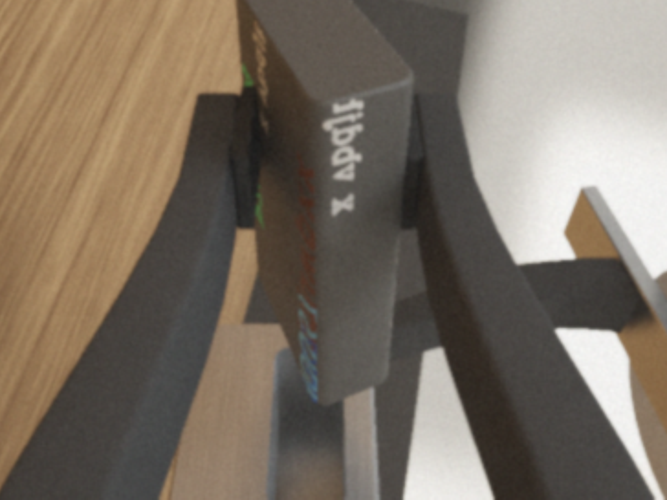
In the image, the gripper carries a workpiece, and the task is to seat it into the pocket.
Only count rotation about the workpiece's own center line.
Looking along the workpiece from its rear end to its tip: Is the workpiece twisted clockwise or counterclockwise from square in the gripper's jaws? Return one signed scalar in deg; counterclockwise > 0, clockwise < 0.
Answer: 23.1
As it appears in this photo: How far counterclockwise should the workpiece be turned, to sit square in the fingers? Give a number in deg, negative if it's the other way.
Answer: -23.1
